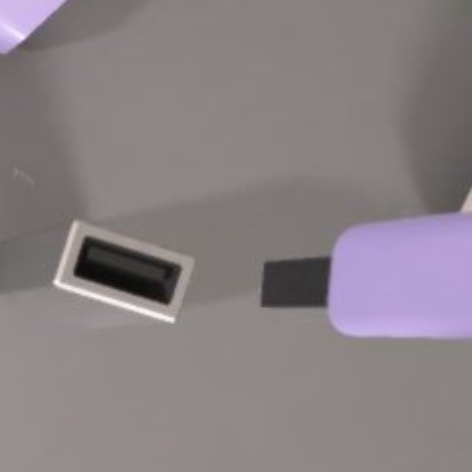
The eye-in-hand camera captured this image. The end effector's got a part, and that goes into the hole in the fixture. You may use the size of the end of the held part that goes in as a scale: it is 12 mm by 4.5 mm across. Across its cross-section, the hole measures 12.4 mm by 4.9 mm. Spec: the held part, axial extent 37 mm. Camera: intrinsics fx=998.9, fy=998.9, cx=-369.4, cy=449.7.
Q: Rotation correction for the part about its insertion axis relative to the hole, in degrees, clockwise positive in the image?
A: +16

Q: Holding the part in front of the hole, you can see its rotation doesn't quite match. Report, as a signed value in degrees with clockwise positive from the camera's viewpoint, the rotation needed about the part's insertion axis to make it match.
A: +16 degrees

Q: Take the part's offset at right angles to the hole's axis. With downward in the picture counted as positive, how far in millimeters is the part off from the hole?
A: +4.3 mm

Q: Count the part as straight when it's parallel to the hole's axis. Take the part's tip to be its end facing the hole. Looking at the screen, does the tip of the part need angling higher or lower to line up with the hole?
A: Lower

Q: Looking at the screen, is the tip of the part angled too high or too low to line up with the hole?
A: Too high

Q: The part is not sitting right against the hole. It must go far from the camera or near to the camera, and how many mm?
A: Near to the camera, by 8.4 mm.

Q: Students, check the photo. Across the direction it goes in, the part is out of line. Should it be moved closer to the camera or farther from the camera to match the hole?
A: Closer

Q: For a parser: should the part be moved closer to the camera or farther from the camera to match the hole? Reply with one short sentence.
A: It should be moved closer to the camera.
